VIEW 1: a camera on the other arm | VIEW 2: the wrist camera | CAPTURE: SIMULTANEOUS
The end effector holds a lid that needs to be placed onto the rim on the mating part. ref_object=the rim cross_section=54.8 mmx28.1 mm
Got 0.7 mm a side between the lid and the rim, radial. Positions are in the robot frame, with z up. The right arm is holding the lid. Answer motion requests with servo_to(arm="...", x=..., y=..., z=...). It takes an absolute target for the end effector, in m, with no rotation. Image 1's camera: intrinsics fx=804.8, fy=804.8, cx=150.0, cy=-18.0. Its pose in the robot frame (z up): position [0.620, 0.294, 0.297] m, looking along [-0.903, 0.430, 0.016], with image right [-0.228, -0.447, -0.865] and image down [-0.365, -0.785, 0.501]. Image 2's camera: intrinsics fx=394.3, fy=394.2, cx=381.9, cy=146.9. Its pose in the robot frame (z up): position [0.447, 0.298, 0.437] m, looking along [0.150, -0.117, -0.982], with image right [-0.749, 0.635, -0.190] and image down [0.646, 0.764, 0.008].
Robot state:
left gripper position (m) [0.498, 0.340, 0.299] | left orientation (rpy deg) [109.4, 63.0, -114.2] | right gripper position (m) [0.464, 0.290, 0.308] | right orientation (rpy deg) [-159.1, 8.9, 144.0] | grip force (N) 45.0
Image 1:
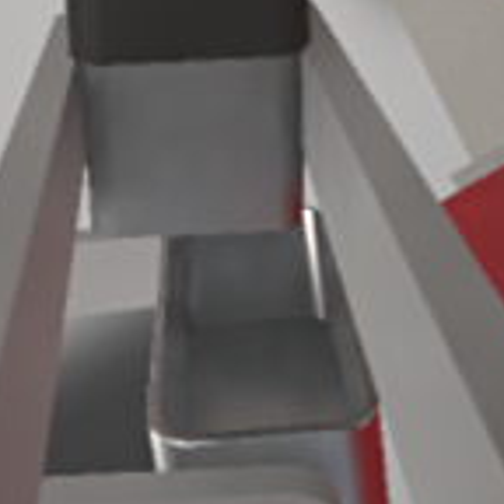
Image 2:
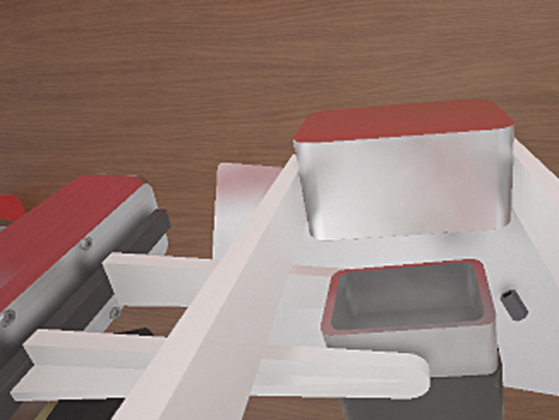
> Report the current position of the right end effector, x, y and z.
[0.464, 0.290, 0.308]
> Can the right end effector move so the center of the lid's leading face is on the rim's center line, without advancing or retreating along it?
servo_to(arm="right", x=0.469, y=0.291, z=0.316)
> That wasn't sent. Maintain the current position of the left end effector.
servo_to(arm="left", x=0.498, y=0.340, z=0.299)
